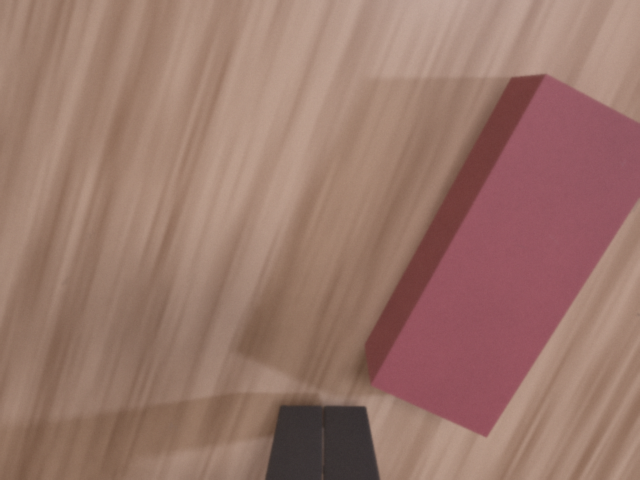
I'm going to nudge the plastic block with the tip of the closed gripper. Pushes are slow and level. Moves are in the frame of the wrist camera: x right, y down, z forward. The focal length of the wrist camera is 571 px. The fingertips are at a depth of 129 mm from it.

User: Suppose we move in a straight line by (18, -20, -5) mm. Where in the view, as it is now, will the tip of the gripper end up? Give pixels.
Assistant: (405, 338)

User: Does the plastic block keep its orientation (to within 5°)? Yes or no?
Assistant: Yes
